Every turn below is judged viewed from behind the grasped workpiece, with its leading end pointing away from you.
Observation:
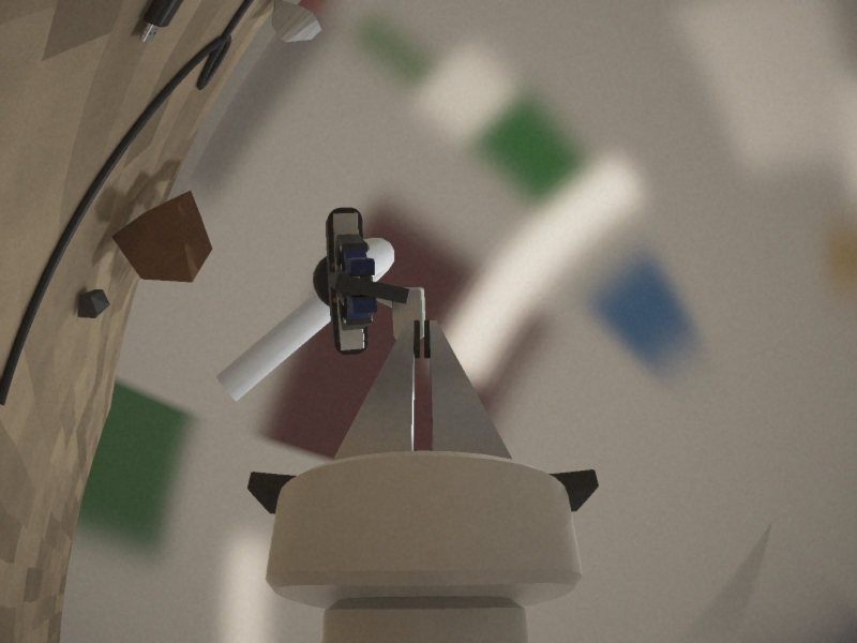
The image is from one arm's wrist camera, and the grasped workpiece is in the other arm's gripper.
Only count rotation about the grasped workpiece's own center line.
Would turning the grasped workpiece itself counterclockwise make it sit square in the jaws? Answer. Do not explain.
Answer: no
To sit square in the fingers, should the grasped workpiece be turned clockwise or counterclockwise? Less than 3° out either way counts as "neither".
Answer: clockwise
